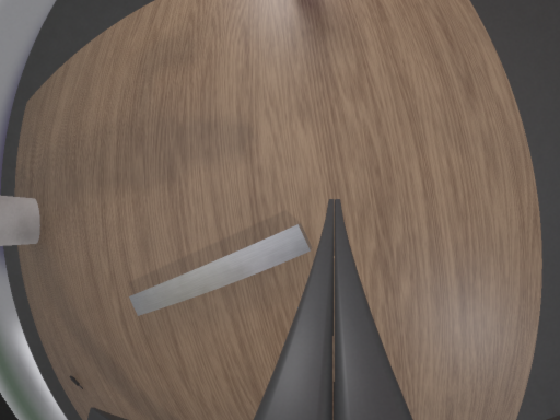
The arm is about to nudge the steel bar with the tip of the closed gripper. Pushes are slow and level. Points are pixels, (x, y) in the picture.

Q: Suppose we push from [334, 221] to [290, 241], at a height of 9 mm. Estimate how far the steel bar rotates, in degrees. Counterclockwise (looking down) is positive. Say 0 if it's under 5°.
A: 0
